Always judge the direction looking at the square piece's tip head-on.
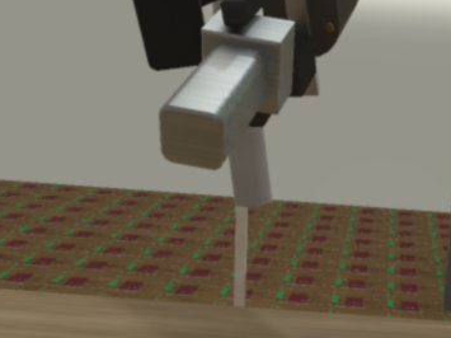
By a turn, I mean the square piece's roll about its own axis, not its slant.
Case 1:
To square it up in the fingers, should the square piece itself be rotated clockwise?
No

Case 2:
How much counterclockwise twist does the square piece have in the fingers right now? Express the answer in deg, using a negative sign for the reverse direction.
-10.9
